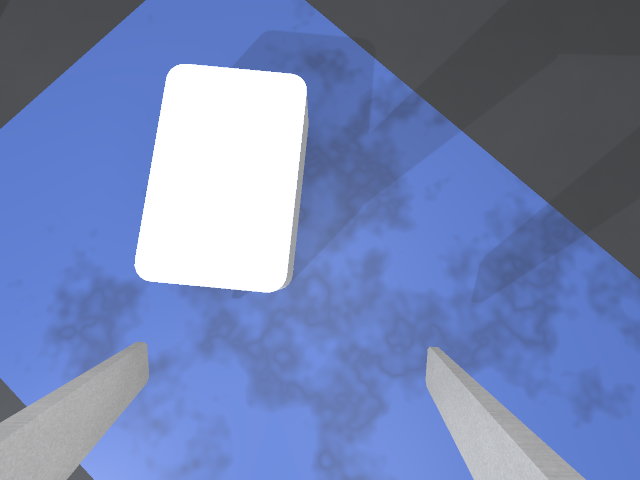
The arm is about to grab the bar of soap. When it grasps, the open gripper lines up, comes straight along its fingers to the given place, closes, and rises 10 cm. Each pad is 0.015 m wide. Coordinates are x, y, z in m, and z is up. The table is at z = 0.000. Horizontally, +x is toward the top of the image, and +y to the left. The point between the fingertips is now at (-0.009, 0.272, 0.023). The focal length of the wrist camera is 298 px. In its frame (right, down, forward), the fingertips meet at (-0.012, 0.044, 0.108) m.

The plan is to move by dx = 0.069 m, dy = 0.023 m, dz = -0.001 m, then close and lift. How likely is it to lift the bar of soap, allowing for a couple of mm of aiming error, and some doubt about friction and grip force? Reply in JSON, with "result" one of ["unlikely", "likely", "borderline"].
{"result": "likely"}

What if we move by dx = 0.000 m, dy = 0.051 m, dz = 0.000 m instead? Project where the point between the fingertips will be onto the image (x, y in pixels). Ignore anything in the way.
(146, 362)

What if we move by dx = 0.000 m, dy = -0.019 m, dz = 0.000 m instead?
(339, 362)

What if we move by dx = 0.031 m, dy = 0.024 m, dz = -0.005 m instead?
(229, 276)

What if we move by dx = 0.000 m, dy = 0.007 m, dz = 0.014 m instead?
(261, 375)

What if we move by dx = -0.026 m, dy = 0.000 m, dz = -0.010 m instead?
(289, 425)
